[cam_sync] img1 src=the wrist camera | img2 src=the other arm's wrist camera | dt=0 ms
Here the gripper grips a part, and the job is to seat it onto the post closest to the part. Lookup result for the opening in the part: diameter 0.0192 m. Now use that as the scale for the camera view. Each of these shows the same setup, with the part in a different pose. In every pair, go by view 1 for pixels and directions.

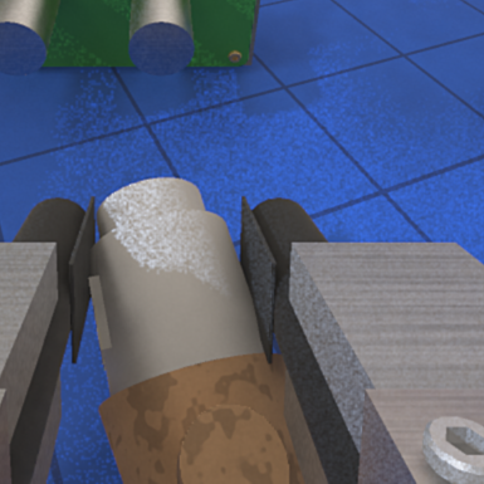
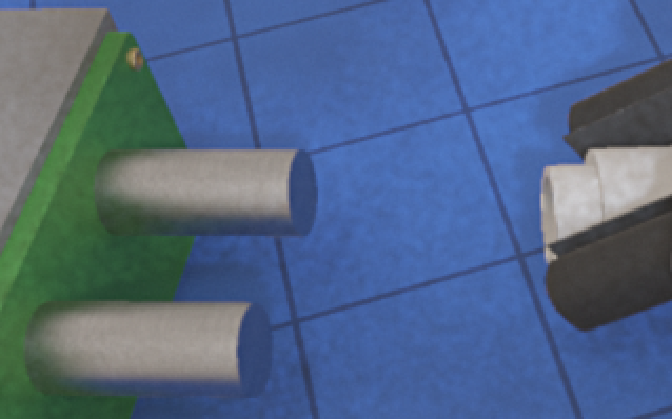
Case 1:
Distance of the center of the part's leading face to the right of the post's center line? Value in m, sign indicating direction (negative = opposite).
-0.0032

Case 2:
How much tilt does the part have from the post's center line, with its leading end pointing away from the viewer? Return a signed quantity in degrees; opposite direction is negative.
-11

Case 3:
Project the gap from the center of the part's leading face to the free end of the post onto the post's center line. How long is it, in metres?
0.0533 m

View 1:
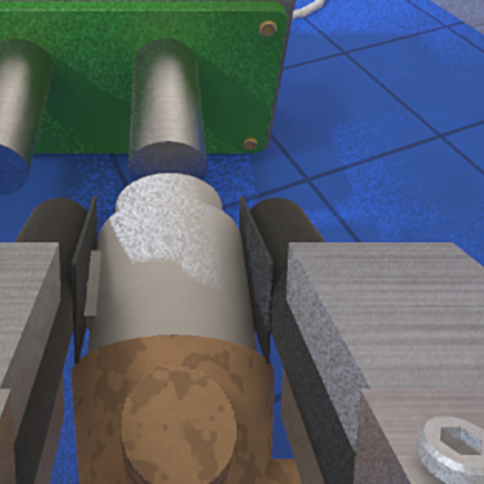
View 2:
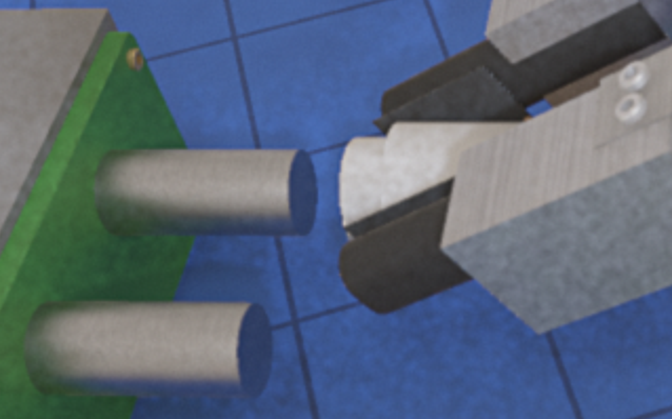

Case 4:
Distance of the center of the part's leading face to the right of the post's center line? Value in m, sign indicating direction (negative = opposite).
0.0000

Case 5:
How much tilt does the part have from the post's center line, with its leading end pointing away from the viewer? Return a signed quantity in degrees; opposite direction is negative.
0

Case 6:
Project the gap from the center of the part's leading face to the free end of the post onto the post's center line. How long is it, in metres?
0.0119 m

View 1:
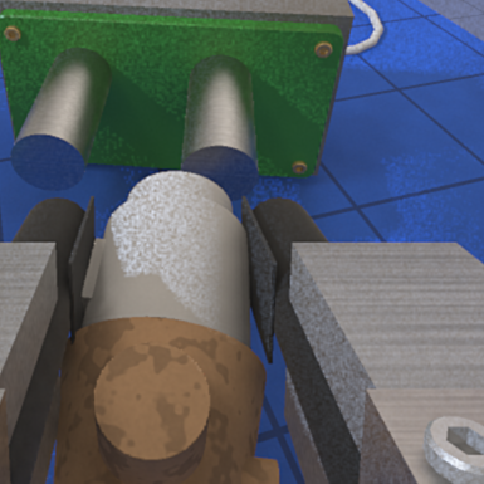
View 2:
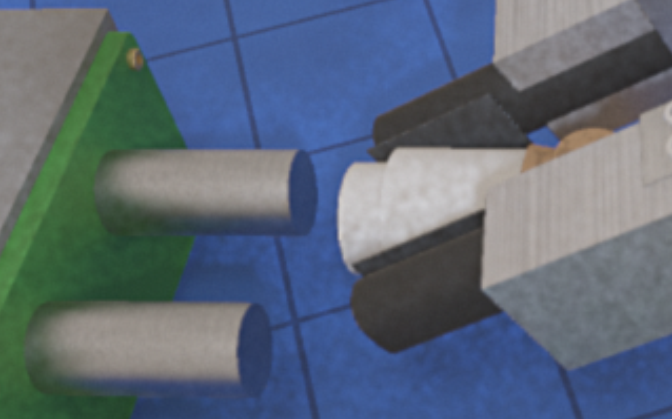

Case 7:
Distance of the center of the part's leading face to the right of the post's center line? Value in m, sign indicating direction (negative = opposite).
-0.0087

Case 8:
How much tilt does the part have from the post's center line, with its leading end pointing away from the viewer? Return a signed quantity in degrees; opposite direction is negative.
0

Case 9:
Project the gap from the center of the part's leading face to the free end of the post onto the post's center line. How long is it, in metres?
0.0138 m
